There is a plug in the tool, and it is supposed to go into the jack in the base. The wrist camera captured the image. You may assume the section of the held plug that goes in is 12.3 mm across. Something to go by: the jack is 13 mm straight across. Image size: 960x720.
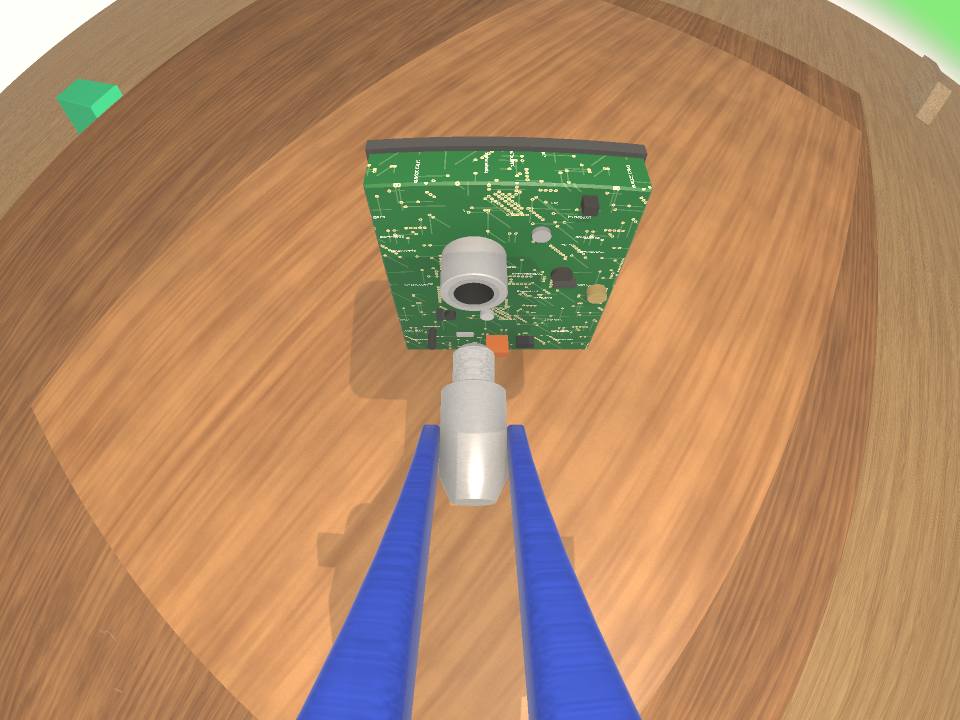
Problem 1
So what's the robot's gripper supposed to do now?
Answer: It's lined up and straight, so push it straight in.
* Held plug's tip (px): [473, 349]
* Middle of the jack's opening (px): [473, 294]
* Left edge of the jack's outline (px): [453, 293]
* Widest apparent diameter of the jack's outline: 40 px
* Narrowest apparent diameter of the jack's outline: 22 px
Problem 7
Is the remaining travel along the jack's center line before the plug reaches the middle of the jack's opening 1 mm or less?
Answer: No
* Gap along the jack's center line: 20.1 mm
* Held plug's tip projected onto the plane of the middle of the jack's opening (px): [474, 293]
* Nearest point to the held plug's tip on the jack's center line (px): [473, 349]
